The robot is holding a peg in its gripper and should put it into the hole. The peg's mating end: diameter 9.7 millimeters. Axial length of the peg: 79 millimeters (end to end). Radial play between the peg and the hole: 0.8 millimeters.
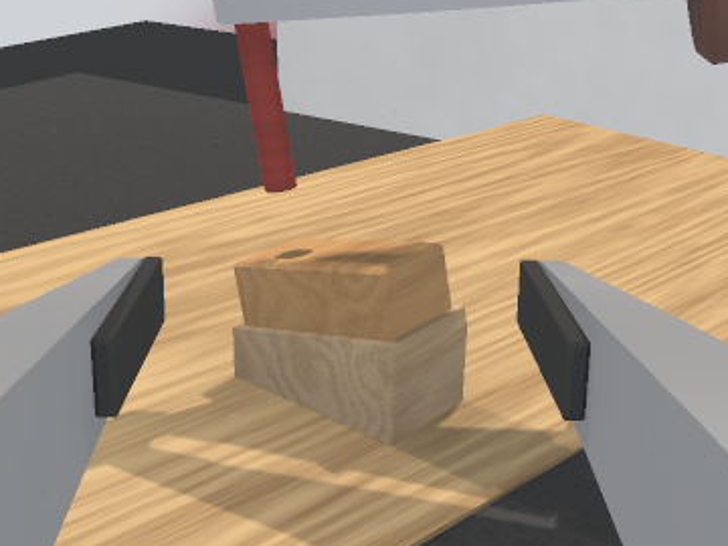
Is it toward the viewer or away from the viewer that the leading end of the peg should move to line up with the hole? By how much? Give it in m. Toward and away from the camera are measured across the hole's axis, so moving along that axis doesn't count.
Can't tell exactly from this view: probably between 0.0070 m toward and 0.0050 m away. I'd look again from closer, or from another side.
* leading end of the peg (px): (281, 189)
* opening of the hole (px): (293, 253)
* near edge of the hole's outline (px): (294, 257)
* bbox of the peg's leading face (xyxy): [267, 186, 295, 193]
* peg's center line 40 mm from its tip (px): (256, 52)
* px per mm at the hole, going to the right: 3.3
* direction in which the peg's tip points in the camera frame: [0.16, 0.95, 0.25]

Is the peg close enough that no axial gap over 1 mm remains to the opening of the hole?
no
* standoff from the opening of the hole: 0.0196 m
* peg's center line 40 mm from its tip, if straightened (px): (256, 52)
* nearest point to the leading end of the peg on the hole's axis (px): (282, 189)
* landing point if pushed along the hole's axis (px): (292, 253)
